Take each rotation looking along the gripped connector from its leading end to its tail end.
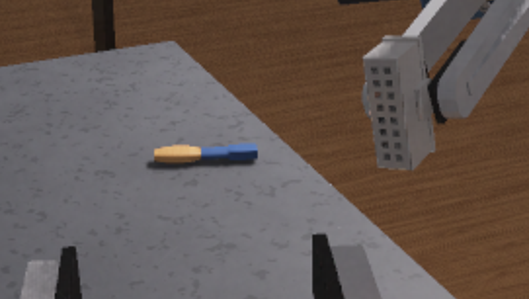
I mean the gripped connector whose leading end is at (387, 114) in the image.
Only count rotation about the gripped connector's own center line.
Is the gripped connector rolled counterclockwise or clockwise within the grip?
clockwise

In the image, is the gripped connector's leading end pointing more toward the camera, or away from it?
toward

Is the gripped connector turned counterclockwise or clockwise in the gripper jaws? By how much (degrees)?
clockwise, 4.5°
